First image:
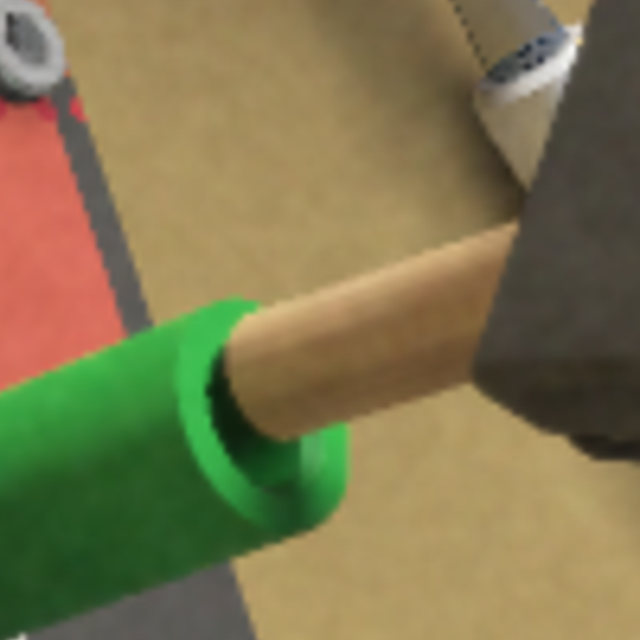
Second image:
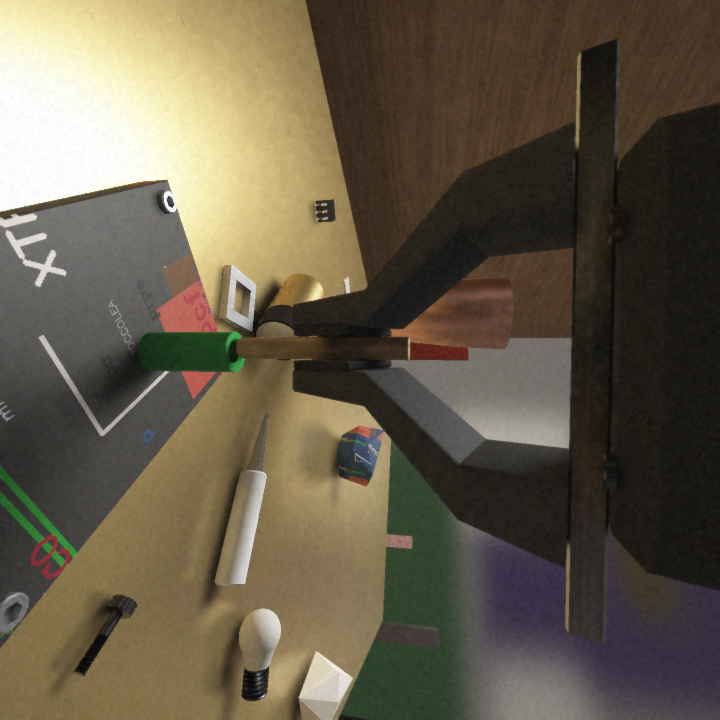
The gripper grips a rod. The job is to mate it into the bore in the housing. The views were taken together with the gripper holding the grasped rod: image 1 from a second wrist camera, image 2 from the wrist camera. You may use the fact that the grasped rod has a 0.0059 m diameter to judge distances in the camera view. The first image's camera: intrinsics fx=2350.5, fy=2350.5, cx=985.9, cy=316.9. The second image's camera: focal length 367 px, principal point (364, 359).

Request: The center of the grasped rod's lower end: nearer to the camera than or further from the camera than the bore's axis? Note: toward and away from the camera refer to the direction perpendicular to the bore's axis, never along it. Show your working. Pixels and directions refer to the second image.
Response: The second image: tip at (242, 347), bore at (235, 352)
The first image: tip at (273, 376), bore at (267, 415)
Let g be the gap along the axis, d the offset away from the second image's camera, and s the offset downward in the second image
s ≈ -1.1 mm
In the second image it looks 1.7 mm out along the axis: 0.88 g + 0.48 d = 1.7
In the first image it looks -1.5 mm across the axis (down is positive): -0.79 d + 0.62 s = -1.5
Solving: g = 1.4 mm, d = 1.0 mm
Answer: Further
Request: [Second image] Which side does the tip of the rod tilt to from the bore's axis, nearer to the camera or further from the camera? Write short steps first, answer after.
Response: If it were straight, the rod would be seen about 62° from end-on
It's seen about 59° from end-on
Its back end leans 62 - 59 = 3° nearer to the camera, so its tip points further from the camera
Answer: Further
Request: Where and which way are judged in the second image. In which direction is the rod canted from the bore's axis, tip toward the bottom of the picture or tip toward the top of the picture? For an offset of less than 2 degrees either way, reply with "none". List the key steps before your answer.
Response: Tip at (242, 347)
30 mm back along its center line: (347, 348)
If it were straight, that would be at (348, 348)
The difference has a component of 0.1 px toward the top of the picture
At about 3.85 px/mm, that's 0.1 / 3.85 = 0.0 mm
Its back end leans asin(0.0 / 30) = 0° that way
Answer: none
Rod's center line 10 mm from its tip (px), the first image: (453, 316)
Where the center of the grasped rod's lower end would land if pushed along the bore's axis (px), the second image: (237, 347)
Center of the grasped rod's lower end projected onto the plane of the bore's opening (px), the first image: (250, 385)
